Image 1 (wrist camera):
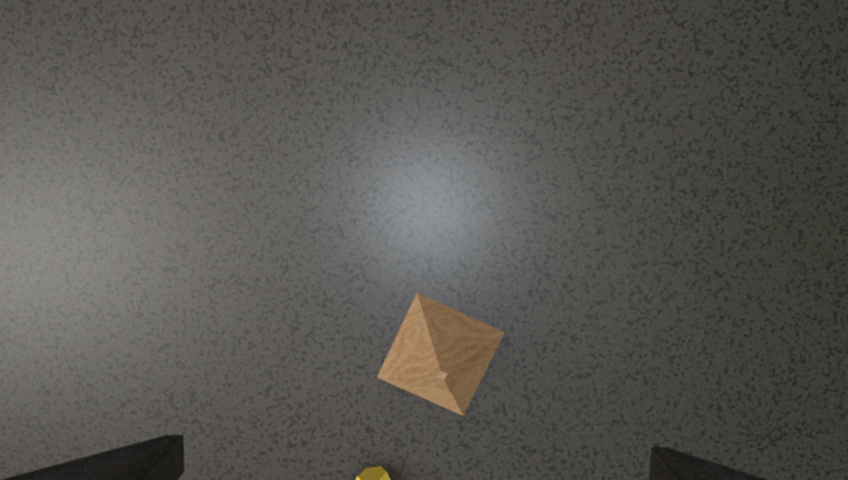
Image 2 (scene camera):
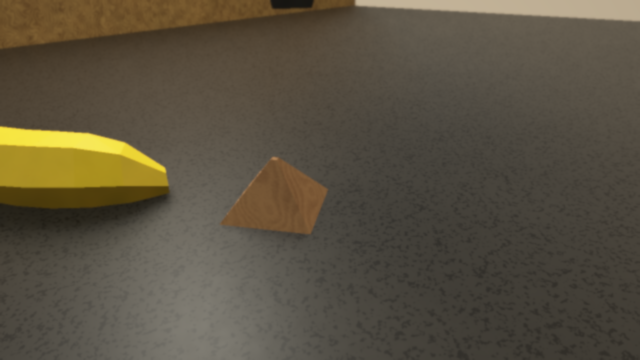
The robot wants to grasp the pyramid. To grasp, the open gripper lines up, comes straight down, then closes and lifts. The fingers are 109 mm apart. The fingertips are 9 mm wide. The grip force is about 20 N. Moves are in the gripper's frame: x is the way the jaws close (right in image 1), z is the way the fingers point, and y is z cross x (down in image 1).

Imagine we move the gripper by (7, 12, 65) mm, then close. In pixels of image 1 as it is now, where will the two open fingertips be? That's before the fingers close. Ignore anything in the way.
(283, 393) and (590, 401)

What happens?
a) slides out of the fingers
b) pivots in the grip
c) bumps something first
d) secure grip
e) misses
a

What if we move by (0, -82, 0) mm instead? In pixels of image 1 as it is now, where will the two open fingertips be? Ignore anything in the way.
(174, 92) and (677, 106)
